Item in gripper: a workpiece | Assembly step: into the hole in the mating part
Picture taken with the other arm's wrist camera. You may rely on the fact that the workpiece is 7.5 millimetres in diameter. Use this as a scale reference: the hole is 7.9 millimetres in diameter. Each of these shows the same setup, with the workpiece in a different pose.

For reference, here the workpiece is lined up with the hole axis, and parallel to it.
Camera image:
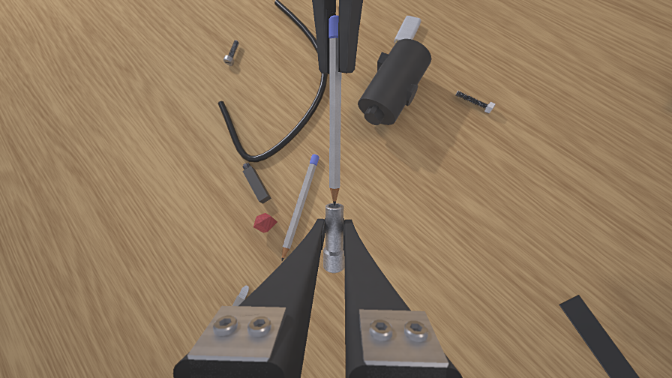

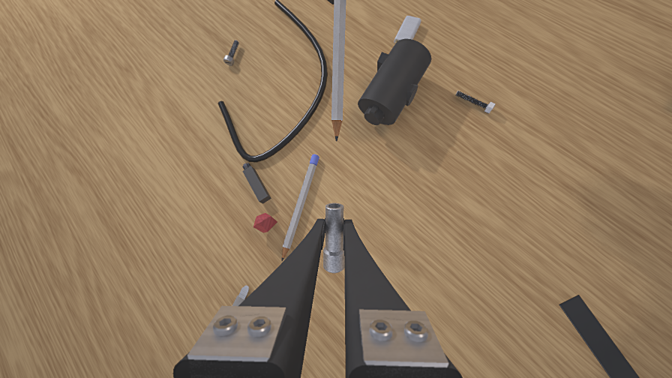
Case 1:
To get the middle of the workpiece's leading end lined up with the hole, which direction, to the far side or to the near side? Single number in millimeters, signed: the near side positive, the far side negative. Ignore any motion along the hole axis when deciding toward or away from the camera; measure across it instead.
1.5
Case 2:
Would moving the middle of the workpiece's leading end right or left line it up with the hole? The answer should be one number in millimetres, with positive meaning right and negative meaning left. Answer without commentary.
-0.9
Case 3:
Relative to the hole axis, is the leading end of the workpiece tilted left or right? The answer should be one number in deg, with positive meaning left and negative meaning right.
1
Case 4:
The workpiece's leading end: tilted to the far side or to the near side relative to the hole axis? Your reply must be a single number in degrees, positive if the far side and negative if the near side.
-7
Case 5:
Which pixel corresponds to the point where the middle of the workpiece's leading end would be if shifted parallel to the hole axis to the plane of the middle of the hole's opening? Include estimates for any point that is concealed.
[335, 205]

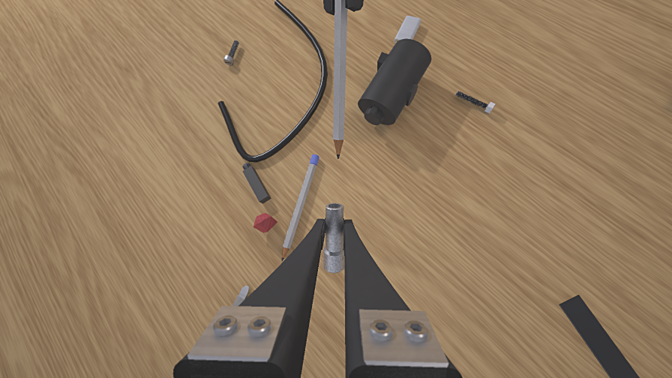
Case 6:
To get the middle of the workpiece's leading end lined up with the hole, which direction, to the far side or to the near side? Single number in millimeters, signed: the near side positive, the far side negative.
2.9
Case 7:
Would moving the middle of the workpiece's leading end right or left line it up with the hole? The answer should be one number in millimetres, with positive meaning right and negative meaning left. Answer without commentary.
-2.0
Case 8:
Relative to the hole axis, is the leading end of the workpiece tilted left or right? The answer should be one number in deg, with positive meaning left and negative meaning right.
0
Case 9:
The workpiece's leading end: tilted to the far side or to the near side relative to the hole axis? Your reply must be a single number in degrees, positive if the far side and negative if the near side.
3
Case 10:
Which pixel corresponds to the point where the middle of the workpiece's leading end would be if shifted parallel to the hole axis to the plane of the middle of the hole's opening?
[337, 204]

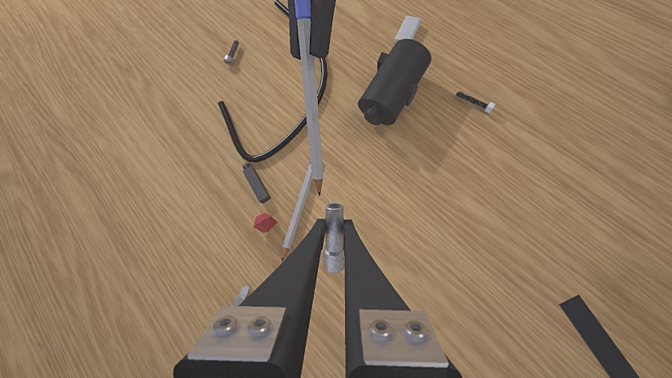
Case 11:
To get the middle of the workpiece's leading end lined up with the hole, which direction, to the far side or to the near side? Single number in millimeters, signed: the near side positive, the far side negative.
-0.6
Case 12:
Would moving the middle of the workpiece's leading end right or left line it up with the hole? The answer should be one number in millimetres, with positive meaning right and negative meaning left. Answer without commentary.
9.5
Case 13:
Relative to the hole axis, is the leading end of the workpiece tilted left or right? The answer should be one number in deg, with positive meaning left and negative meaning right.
-4
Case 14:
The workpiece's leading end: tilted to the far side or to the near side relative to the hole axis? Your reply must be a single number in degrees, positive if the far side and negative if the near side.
6
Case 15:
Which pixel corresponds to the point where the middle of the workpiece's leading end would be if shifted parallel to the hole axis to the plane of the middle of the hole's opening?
[319, 206]

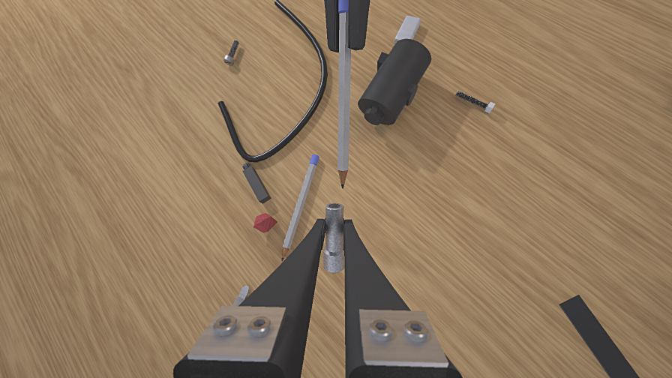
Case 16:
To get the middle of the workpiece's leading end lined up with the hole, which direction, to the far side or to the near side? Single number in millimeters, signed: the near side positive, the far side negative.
-0.5
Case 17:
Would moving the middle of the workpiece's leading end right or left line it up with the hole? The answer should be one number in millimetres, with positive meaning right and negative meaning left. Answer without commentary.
-5.0
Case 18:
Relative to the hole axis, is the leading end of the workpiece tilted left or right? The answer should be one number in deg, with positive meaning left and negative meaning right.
0
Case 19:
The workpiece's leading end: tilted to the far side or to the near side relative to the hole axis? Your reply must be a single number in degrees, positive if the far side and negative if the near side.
0
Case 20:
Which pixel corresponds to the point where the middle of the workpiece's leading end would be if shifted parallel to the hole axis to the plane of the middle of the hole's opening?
[342, 206]

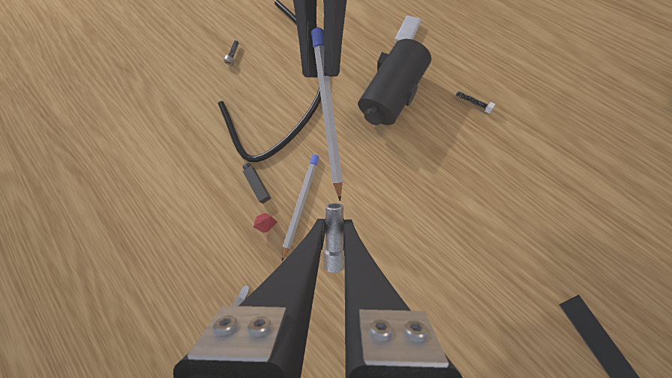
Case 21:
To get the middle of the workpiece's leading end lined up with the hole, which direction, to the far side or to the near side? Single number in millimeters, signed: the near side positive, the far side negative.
3.1
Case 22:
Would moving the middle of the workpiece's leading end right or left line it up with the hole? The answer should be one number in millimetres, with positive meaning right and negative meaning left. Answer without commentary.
-3.5
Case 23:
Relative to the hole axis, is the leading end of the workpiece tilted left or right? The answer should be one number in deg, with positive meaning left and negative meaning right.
-8
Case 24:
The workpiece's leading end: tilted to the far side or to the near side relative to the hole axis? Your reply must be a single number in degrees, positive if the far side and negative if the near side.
-10
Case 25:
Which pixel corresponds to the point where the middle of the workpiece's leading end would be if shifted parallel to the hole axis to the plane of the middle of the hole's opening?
[340, 204]

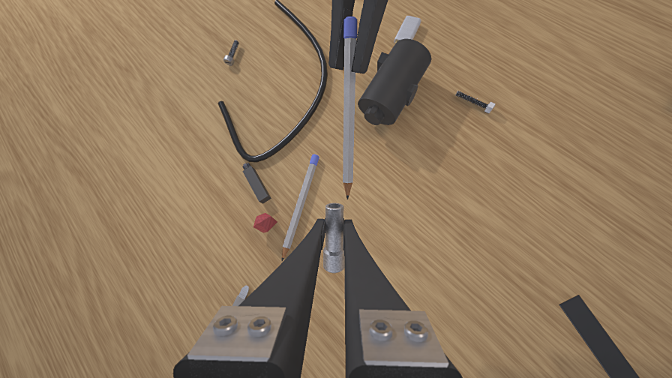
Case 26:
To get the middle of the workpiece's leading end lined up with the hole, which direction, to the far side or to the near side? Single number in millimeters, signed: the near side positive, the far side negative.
7.4
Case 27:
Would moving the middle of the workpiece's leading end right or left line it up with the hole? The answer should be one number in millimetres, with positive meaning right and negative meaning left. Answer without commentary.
-8.4
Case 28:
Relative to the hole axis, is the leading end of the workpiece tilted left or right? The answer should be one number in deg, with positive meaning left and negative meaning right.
0
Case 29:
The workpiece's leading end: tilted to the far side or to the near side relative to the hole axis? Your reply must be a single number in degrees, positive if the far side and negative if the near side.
0
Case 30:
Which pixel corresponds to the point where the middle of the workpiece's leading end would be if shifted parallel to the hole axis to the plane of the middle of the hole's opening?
[347, 202]
